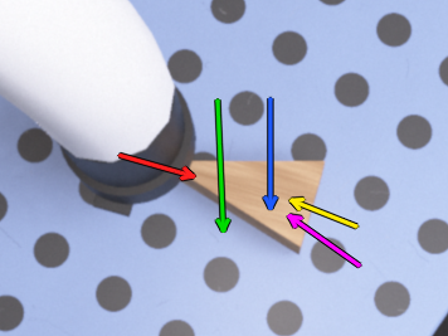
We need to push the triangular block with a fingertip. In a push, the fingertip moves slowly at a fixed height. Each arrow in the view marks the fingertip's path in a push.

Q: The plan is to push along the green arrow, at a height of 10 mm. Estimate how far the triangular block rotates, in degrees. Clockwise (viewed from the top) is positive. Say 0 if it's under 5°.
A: -54

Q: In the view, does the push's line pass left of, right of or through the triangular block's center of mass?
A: Left of it

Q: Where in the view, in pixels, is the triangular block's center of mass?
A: (263, 195)

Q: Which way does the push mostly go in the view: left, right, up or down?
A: down

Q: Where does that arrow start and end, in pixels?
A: From (217, 100) to (223, 230)
